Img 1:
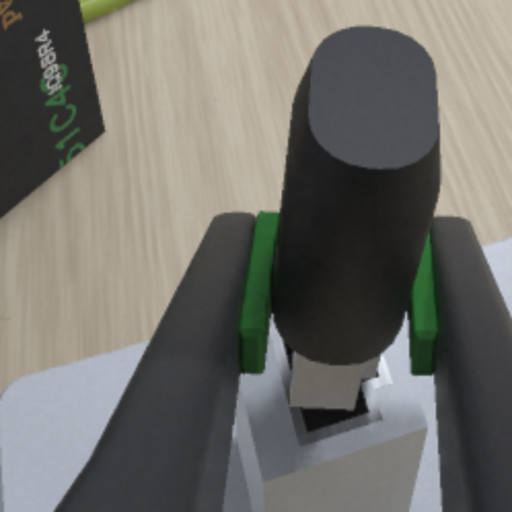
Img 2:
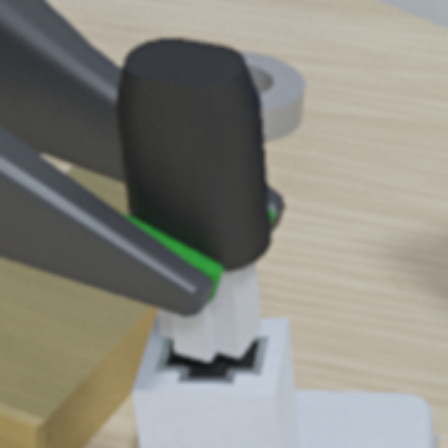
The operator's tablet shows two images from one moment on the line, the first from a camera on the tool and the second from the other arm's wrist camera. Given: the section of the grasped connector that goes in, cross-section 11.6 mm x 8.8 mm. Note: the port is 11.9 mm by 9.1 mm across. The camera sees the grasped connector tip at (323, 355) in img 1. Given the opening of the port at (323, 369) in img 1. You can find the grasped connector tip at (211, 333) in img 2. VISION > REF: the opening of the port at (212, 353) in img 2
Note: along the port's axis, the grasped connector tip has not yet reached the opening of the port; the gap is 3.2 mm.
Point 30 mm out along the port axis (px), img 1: (330, 217)
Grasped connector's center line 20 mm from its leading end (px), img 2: (198, 208)
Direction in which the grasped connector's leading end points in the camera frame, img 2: [0.14, 0.88, 0.46]
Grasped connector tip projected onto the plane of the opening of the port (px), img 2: (213, 353)
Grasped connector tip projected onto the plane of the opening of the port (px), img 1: (322, 368)

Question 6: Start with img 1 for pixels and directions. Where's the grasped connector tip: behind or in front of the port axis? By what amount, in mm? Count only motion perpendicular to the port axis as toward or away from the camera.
0.1 mm behind

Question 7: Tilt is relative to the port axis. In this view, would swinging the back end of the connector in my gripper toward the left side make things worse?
No

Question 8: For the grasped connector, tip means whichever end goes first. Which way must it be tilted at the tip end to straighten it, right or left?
right

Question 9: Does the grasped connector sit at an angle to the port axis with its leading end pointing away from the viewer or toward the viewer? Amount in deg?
3° toward

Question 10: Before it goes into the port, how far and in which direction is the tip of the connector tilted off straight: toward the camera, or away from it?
3° toward the camera

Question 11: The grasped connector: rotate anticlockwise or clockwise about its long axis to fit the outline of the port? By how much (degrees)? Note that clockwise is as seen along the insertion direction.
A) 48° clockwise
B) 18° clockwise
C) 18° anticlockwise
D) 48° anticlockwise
C

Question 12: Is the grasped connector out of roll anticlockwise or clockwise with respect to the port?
Clockwise
